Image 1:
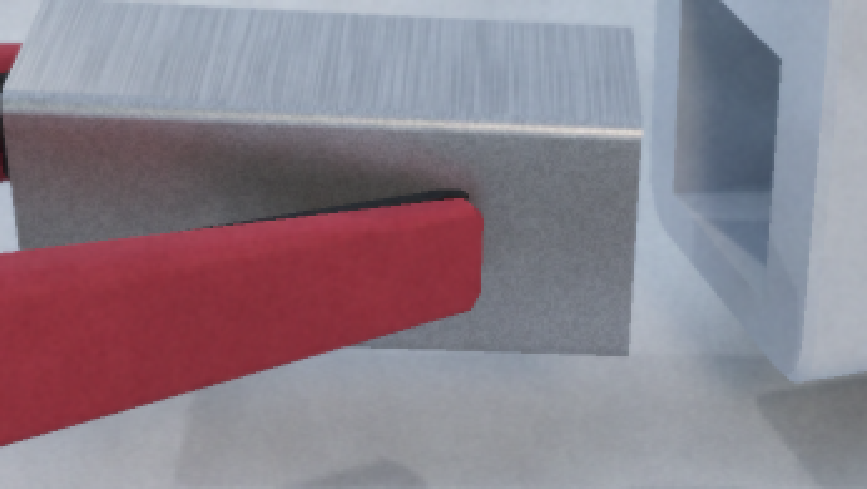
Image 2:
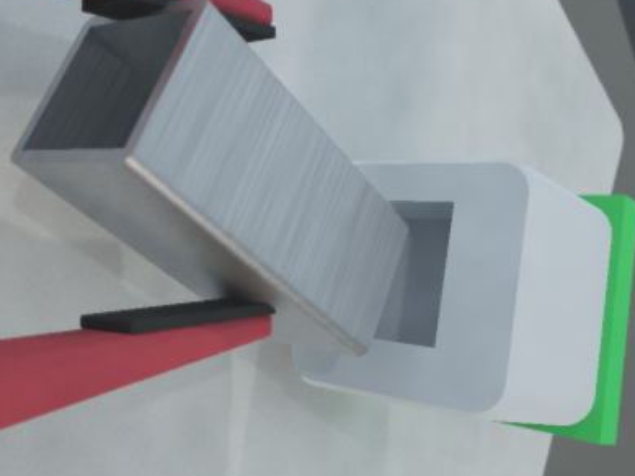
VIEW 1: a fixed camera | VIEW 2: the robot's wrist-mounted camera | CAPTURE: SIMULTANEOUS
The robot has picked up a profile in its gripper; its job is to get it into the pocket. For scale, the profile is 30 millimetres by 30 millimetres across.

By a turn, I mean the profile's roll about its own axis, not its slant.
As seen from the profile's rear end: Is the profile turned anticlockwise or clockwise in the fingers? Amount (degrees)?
Clockwise, 3°
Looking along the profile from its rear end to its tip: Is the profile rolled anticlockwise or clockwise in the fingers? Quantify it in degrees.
Clockwise, 3°
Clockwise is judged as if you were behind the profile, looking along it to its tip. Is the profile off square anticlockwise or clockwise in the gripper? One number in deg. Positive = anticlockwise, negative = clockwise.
-3
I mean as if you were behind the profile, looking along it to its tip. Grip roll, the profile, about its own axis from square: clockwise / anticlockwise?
Clockwise
